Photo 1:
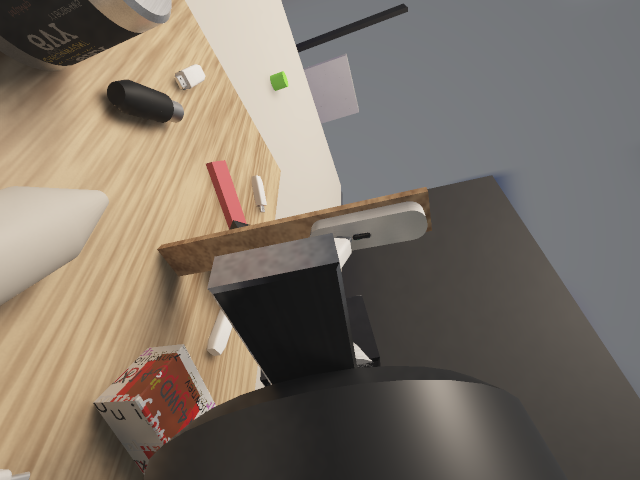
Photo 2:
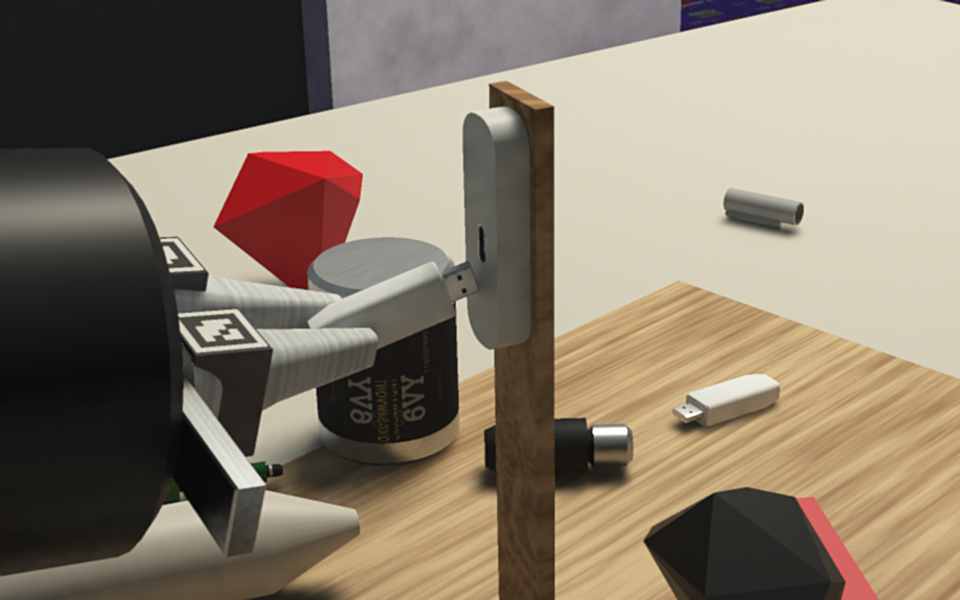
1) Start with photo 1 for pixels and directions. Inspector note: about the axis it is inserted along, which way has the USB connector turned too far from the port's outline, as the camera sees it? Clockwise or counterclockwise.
clockwise

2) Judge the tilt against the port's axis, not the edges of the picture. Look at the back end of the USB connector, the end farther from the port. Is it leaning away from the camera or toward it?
Toward it

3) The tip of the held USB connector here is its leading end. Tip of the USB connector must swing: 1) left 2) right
1

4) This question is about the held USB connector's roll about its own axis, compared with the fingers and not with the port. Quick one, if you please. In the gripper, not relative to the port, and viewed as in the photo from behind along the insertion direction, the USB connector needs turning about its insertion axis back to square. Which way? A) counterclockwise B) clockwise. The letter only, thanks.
B

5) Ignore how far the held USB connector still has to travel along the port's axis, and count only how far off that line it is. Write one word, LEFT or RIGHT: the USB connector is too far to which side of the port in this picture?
LEFT

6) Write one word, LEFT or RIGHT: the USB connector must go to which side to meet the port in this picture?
RIGHT

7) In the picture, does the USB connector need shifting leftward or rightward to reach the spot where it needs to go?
It needs shifting rightward.
